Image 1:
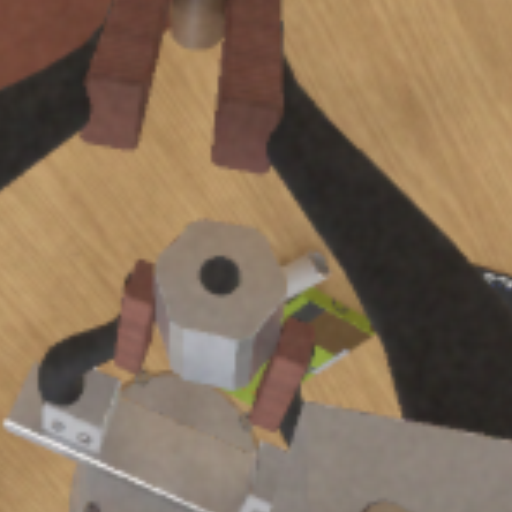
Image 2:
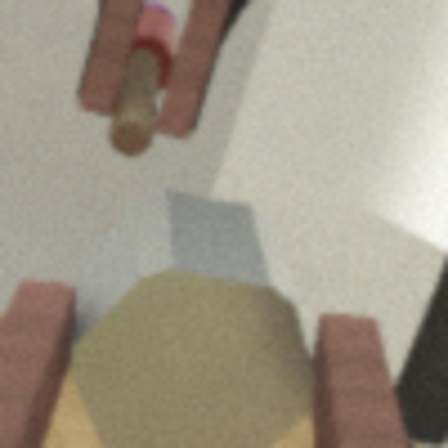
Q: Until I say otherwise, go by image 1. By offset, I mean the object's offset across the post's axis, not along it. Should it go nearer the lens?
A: No
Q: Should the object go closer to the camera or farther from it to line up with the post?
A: Farther
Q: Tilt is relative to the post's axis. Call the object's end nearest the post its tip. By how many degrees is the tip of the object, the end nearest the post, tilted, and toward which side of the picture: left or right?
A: 4° to the left
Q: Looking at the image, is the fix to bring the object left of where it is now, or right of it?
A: The fix is to bring it left.
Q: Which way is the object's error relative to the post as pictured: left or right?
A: Right
